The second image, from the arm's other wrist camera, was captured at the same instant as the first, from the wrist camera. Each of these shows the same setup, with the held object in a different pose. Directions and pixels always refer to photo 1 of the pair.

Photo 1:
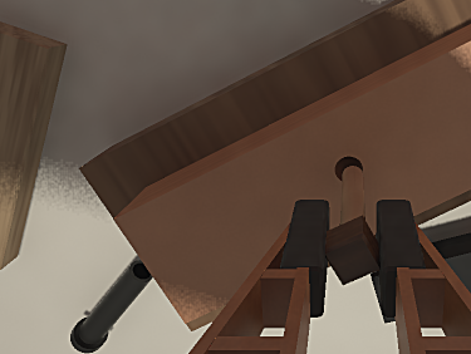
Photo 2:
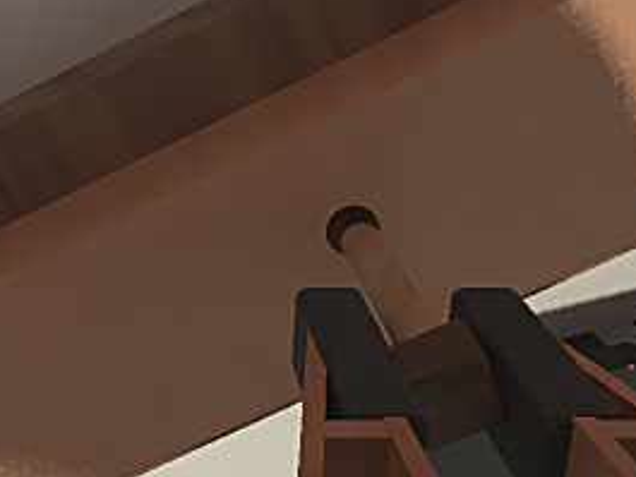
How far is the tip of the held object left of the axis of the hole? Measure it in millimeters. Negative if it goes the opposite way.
-0.9
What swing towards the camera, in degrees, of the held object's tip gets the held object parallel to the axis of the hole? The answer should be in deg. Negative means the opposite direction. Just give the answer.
-4
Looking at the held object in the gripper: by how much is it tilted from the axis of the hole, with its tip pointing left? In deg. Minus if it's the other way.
-1

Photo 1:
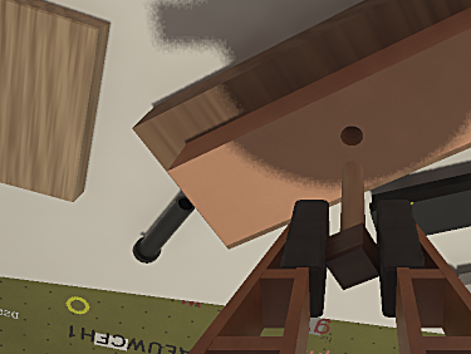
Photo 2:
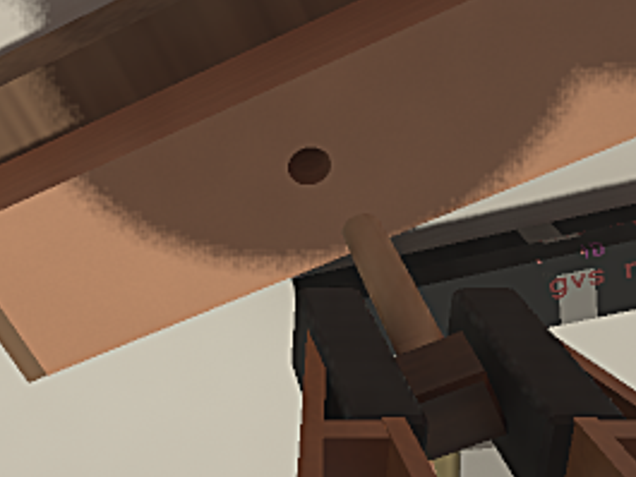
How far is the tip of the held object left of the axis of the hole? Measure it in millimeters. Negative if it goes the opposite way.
-0.3
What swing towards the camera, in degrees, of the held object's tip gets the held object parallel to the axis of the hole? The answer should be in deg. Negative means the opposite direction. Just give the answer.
0
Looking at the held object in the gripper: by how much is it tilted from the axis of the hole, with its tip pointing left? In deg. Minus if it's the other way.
0

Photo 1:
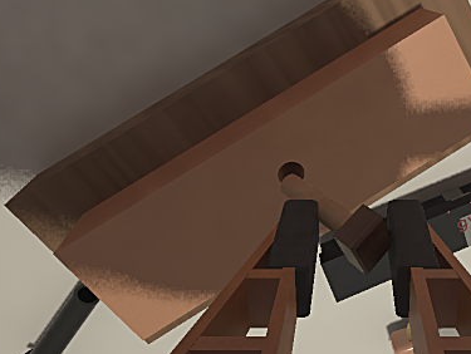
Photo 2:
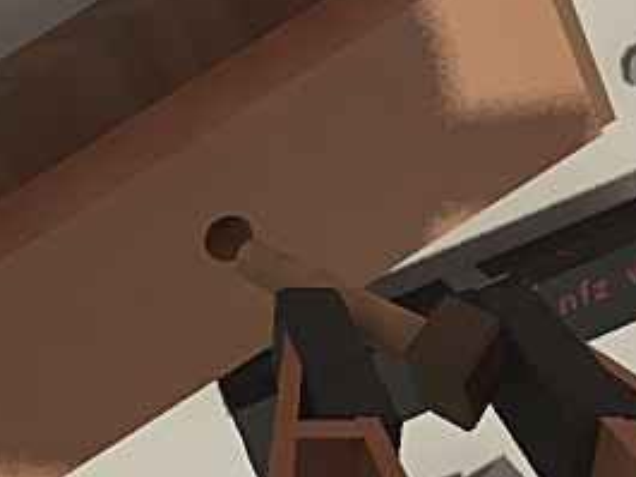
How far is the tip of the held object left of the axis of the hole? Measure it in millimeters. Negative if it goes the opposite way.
0.5
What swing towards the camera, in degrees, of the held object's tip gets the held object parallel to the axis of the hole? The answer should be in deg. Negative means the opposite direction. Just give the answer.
0
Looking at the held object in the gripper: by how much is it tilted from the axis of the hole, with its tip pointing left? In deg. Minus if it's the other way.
28
